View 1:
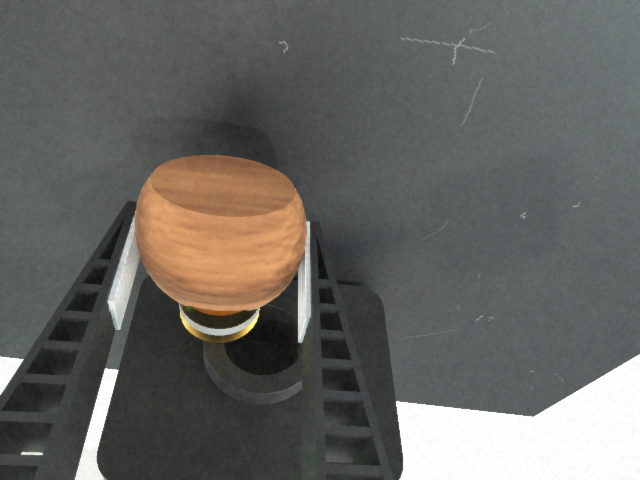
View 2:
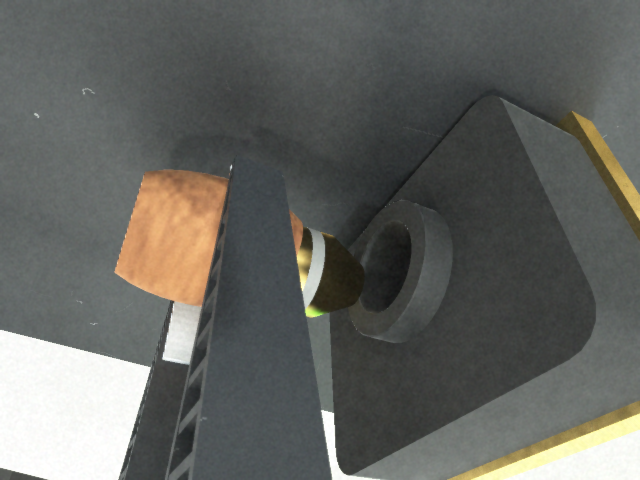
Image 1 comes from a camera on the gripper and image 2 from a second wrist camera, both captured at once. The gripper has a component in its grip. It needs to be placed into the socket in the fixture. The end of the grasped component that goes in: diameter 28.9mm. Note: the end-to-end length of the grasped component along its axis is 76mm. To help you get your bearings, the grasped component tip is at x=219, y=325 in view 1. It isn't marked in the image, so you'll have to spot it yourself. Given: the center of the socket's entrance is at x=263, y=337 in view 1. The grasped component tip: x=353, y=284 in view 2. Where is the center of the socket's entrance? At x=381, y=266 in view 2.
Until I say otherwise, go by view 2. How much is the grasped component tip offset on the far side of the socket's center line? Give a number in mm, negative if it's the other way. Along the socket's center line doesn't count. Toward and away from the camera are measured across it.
15.4

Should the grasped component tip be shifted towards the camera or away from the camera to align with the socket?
Towards

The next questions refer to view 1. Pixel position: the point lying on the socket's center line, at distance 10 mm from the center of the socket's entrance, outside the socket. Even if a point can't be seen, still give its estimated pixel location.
x=266, y=324

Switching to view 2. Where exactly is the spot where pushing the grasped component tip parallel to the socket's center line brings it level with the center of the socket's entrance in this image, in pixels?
x=353, y=285

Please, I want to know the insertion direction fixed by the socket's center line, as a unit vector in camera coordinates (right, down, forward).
[0.89, 0.29, 0.36]

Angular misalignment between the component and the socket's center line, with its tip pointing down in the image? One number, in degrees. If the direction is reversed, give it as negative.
-1.0

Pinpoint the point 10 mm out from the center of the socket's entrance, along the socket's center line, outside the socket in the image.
x=355, y=258

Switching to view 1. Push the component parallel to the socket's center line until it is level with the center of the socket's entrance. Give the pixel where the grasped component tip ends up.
x=219, y=326

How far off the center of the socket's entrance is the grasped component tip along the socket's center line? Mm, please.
0.3 mm

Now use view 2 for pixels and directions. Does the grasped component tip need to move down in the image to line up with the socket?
No

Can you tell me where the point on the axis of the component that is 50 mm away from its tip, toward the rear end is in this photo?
x=215, y=247

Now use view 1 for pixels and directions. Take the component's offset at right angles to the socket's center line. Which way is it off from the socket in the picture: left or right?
Left

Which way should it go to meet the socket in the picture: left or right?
Right
